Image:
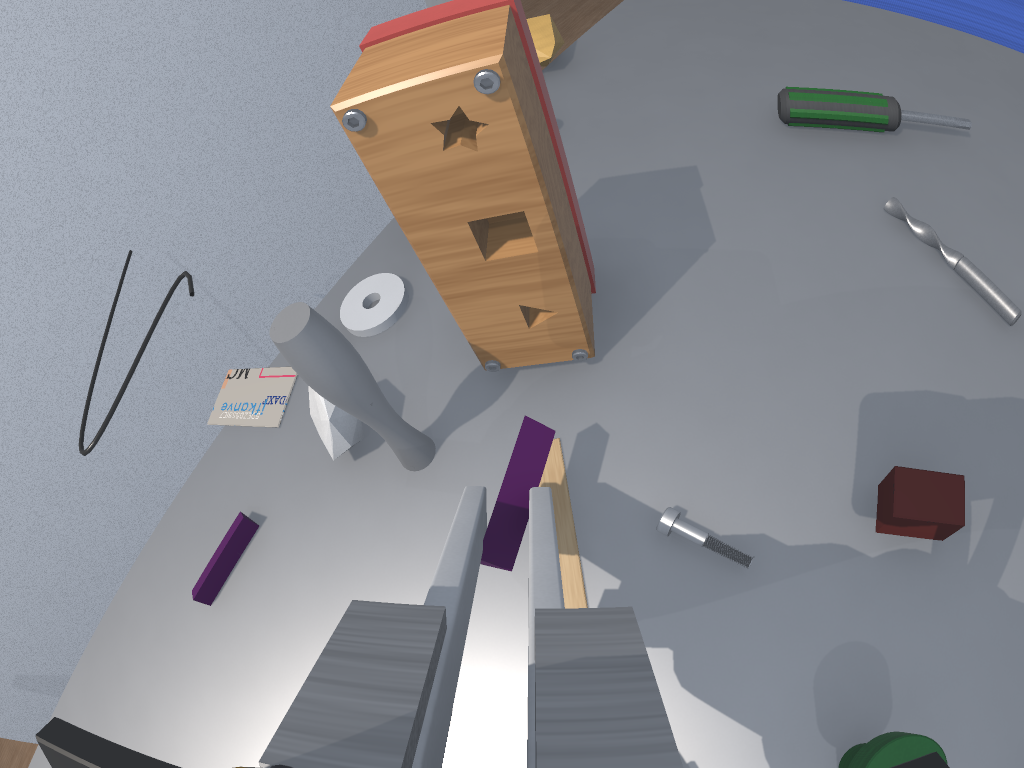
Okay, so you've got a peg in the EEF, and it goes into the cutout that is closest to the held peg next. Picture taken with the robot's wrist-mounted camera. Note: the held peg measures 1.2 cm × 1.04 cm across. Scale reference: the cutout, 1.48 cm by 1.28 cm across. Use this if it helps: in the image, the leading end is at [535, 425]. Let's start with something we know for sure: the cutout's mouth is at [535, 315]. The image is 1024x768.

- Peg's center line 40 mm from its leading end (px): [497, 541]
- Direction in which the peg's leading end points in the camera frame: [0.30, -0.85, 0.43]
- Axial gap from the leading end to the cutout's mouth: 43.3 mm
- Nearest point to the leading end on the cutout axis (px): [533, 421]
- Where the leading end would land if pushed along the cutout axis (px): [537, 320]
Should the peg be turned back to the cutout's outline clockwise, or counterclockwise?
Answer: counterclockwise
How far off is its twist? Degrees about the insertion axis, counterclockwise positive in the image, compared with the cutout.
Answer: -15
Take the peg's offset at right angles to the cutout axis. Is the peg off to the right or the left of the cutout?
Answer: It's off to the right.
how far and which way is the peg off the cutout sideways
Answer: 0.7 mm right
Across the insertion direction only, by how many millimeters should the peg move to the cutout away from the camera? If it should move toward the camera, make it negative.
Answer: -2.7 mm
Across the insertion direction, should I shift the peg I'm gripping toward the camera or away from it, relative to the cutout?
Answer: I should shift it toward the camera.
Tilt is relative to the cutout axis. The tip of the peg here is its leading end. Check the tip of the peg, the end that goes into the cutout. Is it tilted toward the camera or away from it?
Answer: Toward the camera
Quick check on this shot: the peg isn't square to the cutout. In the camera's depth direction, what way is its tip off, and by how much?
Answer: Toward the camera, 4°
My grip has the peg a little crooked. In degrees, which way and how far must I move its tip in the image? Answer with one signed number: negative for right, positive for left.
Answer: 15°
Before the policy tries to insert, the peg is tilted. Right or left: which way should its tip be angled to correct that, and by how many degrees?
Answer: Left, 15 degrees
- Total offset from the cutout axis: 2.8 mm
